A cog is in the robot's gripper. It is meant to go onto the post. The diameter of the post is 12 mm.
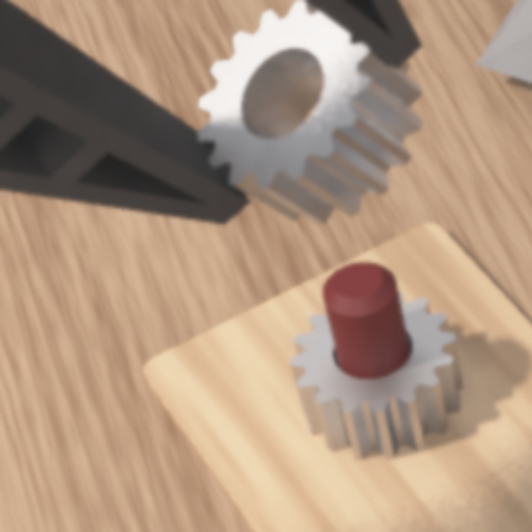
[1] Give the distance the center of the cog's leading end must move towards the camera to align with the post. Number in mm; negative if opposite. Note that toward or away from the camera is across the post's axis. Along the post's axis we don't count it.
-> -13.3
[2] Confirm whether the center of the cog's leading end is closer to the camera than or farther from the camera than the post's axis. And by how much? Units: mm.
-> closer, 13.3 mm
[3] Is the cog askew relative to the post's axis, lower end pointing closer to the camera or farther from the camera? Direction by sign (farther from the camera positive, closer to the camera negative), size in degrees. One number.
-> 13.5
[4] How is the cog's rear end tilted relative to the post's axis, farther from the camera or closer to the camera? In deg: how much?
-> closer, 13.5 degrees
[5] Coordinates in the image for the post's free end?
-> (357, 280)
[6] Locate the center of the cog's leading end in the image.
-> (338, 132)
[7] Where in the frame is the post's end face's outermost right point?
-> (382, 274)
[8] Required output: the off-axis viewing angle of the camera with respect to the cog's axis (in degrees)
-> 44.1 degrees
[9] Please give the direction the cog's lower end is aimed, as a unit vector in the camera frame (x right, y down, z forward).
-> [0.40, 0.33, 0.86]
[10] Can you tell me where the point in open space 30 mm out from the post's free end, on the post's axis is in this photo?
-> (326, 140)
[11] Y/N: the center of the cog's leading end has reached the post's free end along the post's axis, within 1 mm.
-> no
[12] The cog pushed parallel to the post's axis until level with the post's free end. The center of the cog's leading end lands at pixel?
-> (382, 337)
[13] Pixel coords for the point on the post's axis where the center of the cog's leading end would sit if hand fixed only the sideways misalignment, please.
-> (312, 74)
